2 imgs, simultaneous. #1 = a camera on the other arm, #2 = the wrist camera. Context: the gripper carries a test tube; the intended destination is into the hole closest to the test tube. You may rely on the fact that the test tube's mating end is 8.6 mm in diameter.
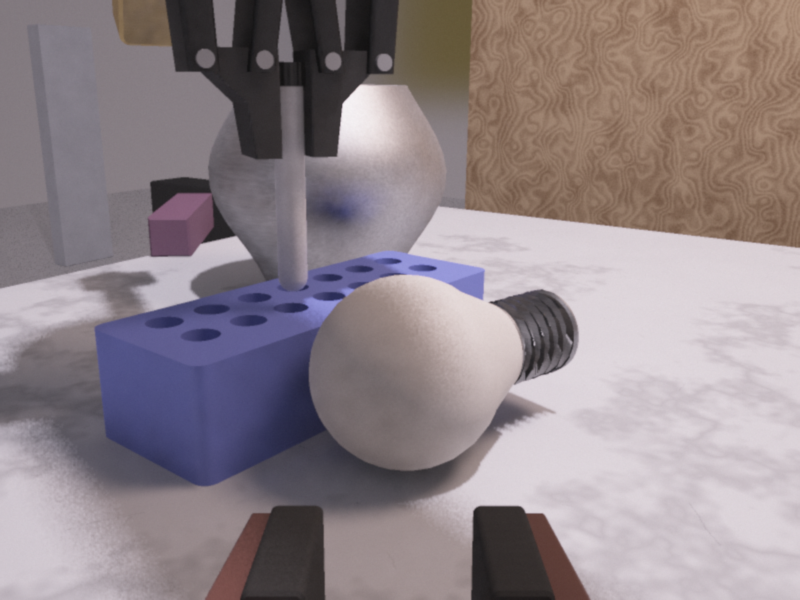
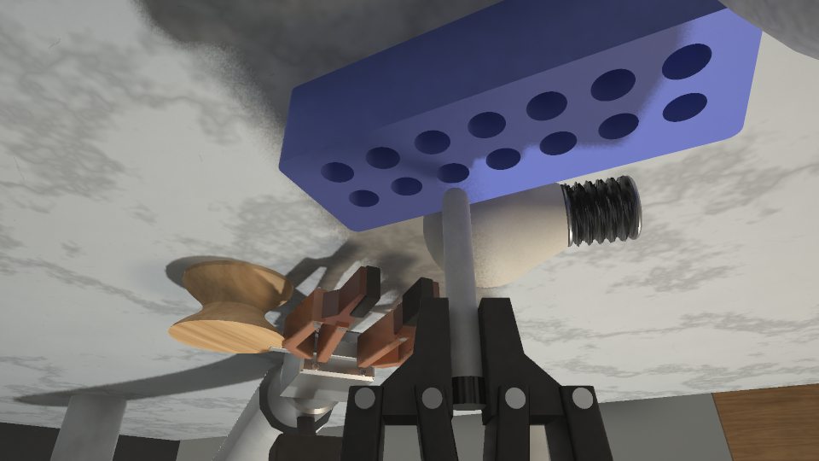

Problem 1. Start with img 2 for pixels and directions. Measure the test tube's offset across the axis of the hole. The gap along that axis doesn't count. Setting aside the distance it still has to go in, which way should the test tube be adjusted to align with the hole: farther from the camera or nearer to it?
Nearer

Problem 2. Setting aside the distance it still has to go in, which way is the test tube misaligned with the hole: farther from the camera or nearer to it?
Farther

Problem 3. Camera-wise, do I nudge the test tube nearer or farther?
nearer
